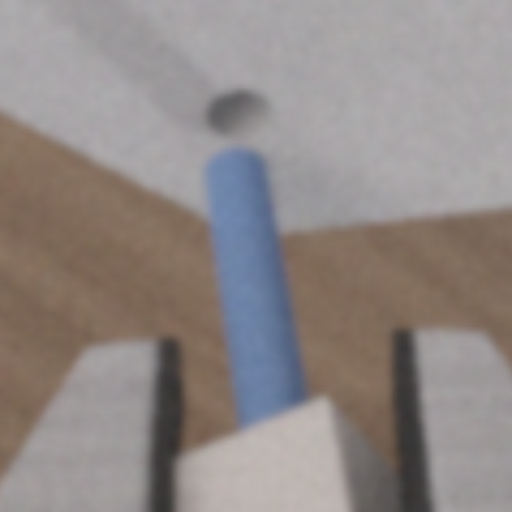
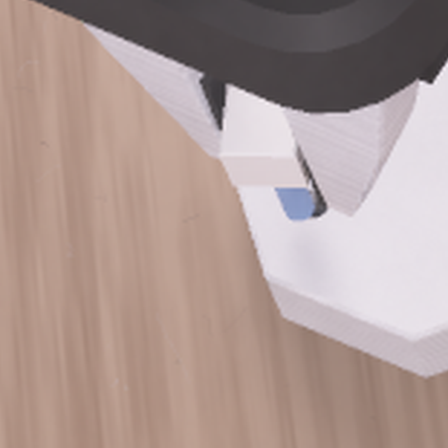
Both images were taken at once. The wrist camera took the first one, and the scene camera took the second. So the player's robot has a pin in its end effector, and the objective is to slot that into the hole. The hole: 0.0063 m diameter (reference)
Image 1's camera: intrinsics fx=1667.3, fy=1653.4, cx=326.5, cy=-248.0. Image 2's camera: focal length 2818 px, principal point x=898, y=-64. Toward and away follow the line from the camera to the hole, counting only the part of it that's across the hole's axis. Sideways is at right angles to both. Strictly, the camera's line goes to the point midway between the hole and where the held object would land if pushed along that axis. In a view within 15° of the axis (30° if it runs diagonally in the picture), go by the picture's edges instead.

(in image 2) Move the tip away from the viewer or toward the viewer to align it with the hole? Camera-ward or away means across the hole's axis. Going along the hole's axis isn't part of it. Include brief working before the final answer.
Image 2: tip at x=299, y=208, hole at x=314, y=203
Image 1: tip at x=234, y=164, hole at x=239, y=114
Let g be the gap along the axis, d the offset away from image 2's camera, and s the offset to the right in image 2
s ≈ -2.9 mm
In image 2 it looks 0.1 mm out along the axis: 0.46 g + 0.89 d = 0.1
In image 1 it looks 4.4 mm out along the axis: 0.71 g - 0.46 d - 0.53 s = 4.4
Solving: g = 3.1 mm, d = -1.5 mm
Answer: away

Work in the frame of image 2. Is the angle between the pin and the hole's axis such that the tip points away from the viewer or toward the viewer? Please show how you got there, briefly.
If it were straight, the pin would be seen about 27° from end-on
It's seen about 22° from end-on
Its back end leans 27 - 22 = 5° toward the viewer, so its tip points away from the viewer
Answer: away

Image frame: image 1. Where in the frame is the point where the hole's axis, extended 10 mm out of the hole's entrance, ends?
x=245, y=198

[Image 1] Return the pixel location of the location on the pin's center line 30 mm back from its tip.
x=283, y=471

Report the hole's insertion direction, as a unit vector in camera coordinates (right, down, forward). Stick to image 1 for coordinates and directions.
[-0.10, -0.54, 0.83]

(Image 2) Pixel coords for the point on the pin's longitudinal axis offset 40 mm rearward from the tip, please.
x=266, y=131

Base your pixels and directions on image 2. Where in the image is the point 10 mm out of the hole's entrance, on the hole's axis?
x=305, y=181

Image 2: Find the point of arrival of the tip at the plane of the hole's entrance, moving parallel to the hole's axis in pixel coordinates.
x=302, y=215

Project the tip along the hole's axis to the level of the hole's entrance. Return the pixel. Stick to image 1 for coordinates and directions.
x=232, y=139
